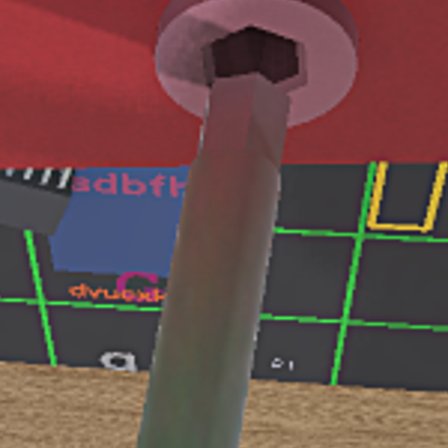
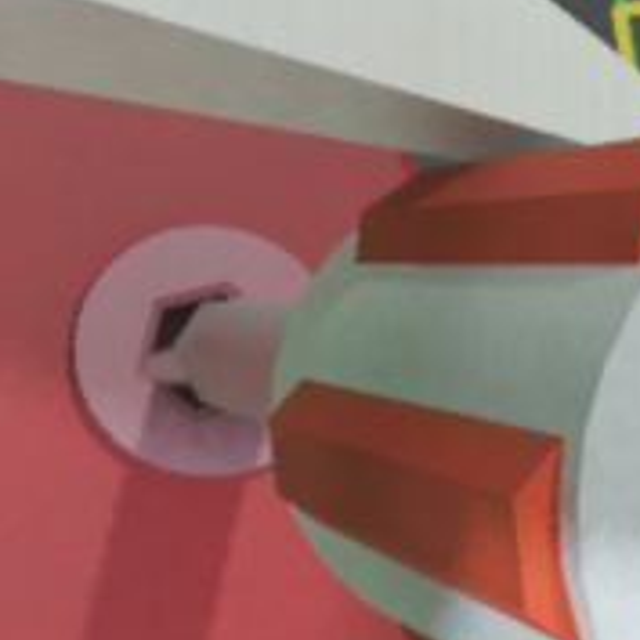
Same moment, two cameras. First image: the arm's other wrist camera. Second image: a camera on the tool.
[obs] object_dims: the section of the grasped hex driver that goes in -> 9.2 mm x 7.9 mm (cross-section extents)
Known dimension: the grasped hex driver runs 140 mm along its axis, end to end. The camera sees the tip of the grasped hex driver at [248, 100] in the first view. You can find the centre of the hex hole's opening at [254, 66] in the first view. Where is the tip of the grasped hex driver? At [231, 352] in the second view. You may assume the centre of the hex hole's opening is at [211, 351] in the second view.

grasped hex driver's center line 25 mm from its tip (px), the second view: [287, 363]

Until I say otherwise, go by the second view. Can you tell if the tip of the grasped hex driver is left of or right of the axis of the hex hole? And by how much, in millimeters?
0.7 mm right

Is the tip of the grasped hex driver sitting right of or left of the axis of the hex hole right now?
right
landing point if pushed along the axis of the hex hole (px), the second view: [221, 353]

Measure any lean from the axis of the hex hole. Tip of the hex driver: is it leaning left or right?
Right.

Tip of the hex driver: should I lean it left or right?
Left.
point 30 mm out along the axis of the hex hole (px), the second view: [306, 335]

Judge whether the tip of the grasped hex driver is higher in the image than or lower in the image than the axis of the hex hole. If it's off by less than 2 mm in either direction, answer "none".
none

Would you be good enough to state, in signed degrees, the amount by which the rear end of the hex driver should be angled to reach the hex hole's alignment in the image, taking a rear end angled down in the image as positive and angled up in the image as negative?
-4°

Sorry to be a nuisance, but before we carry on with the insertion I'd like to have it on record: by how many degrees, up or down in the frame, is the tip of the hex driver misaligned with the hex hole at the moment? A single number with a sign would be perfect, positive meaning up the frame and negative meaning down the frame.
+4°
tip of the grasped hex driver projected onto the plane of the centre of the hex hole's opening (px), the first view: [251, 70]
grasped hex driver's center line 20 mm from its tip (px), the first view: [219, 262]

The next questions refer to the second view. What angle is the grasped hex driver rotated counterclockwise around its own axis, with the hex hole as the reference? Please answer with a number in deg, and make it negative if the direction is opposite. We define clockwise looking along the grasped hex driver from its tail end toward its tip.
-17

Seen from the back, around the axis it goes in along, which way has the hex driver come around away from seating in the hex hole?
Clockwise
